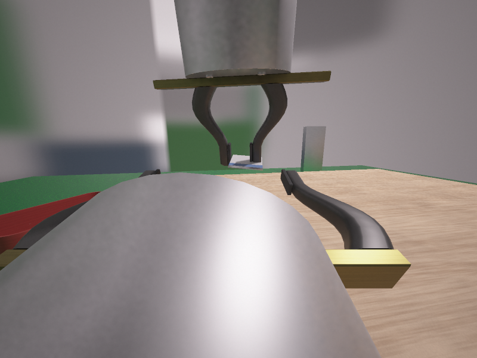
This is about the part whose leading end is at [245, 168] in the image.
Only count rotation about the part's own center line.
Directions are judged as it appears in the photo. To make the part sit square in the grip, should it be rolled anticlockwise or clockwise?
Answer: Anticlockwise
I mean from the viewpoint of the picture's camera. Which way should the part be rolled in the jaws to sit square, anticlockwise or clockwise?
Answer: Anticlockwise
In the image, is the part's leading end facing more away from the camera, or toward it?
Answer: Toward
